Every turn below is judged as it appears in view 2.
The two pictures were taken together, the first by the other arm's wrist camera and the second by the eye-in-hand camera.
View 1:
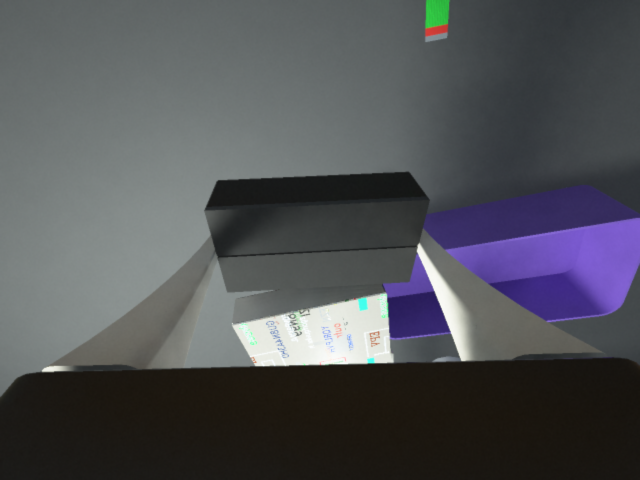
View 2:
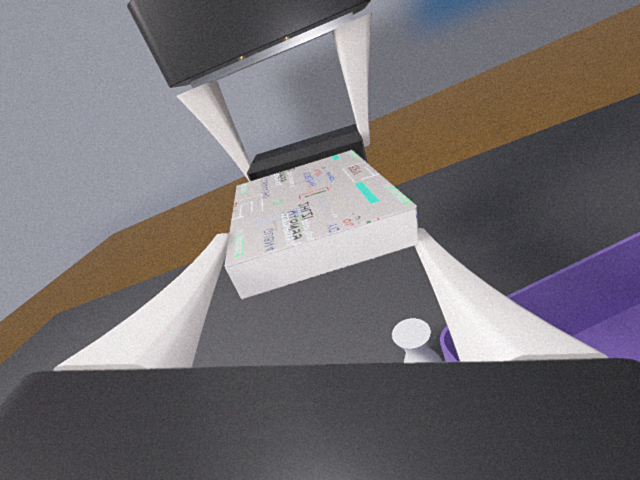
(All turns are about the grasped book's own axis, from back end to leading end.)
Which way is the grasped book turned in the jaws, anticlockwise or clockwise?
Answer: anticlockwise
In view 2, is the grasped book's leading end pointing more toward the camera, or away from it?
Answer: away
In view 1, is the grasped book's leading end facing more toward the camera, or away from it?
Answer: toward
